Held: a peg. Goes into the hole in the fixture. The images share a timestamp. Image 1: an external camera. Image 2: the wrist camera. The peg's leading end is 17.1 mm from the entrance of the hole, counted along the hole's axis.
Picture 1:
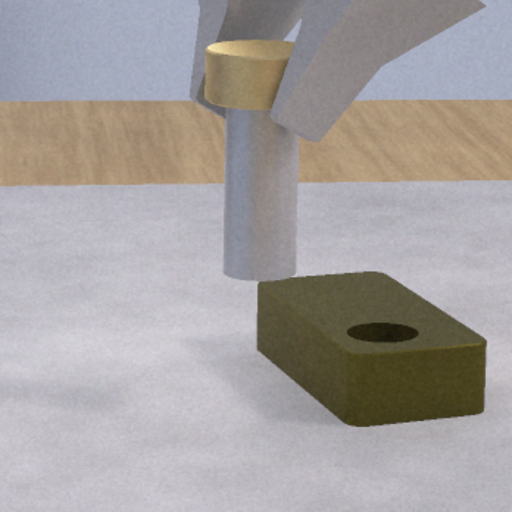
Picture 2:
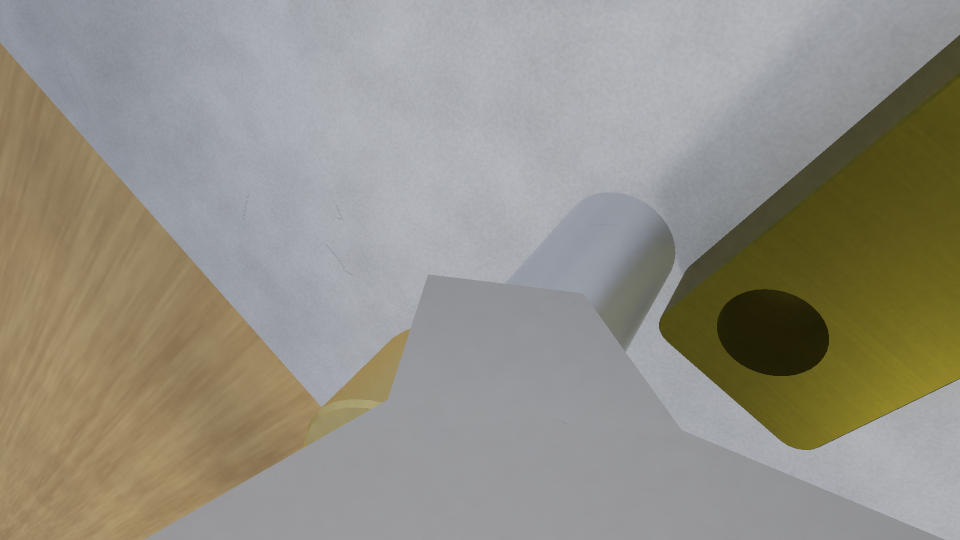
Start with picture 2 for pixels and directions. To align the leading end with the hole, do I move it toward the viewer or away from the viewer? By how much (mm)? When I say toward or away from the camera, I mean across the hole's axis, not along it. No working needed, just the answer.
away, 16 mm
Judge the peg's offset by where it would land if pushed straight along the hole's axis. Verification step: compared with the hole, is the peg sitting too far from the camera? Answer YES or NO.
NO
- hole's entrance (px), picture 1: (382, 332)
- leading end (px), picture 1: (259, 272)
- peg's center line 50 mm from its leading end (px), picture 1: (263, 74)
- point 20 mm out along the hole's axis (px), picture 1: (384, 256)
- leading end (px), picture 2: (617, 245)
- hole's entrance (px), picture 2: (770, 333)
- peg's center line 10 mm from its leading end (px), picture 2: (593, 277)
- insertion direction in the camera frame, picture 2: [0.48, -0.49, 0.73]
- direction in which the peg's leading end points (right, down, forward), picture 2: [0.48, -0.49, 0.73]
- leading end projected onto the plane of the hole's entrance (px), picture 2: (649, 200)
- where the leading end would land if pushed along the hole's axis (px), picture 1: (258, 338)
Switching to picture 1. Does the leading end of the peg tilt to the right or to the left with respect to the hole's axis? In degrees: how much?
0°
